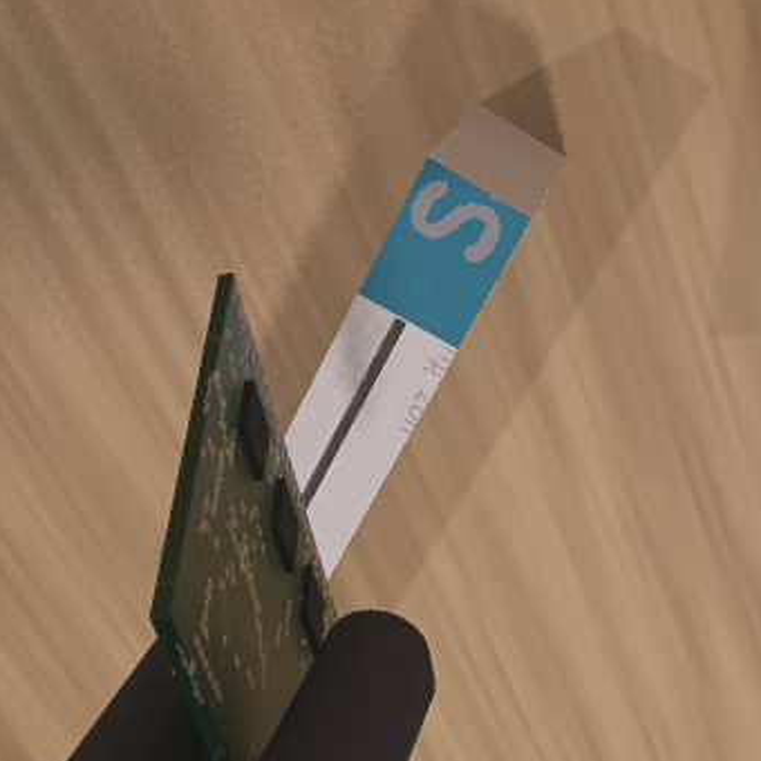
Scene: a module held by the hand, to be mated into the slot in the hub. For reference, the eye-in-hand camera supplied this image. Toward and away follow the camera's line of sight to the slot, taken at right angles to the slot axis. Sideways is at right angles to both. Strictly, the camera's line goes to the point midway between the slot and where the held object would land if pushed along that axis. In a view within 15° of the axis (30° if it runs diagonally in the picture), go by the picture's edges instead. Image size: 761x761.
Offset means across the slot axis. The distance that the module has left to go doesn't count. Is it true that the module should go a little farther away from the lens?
Yes

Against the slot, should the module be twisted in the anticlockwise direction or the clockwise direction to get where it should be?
clockwise

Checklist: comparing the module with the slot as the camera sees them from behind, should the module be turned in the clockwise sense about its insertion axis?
Yes

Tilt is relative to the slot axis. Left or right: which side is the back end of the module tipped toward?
Right
